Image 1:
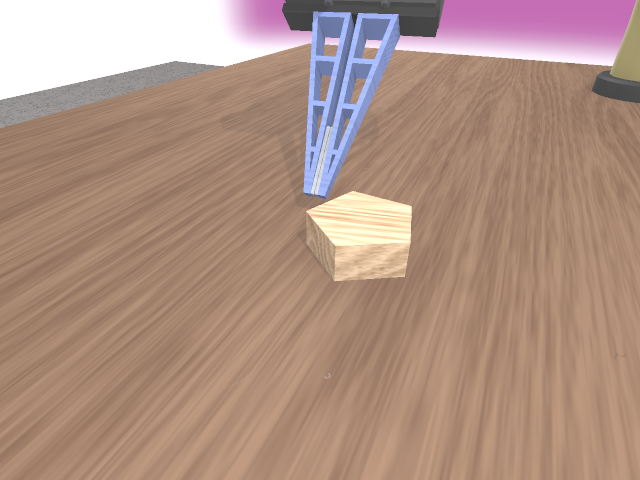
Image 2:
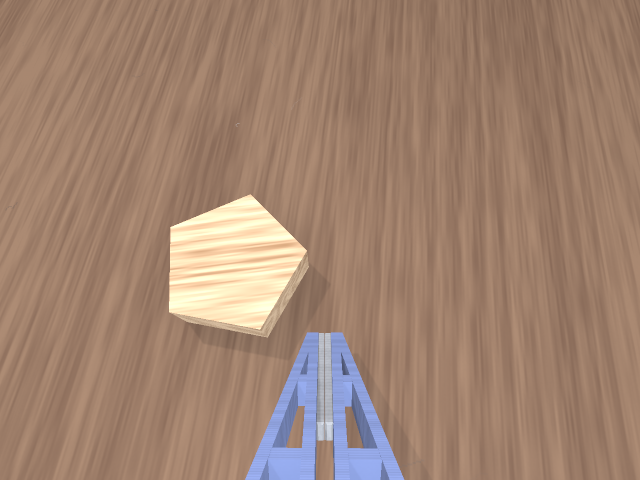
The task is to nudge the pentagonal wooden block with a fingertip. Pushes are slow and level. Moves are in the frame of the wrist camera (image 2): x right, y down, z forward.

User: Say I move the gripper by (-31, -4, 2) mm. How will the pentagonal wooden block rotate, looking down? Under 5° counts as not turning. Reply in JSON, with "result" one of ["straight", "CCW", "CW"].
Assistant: {"result": "CW"}

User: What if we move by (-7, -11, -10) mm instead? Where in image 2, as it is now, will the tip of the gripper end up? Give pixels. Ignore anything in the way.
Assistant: (305, 316)

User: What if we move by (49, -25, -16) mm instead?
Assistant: (476, 275)

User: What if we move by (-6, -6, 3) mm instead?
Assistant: (307, 322)
